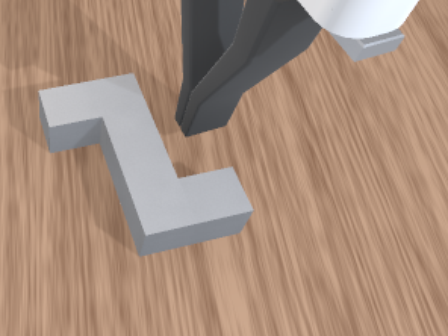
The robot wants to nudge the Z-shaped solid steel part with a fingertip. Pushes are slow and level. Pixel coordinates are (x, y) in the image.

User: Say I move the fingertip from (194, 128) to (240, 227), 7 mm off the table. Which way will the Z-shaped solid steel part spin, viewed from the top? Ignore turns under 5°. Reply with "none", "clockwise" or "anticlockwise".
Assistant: clockwise
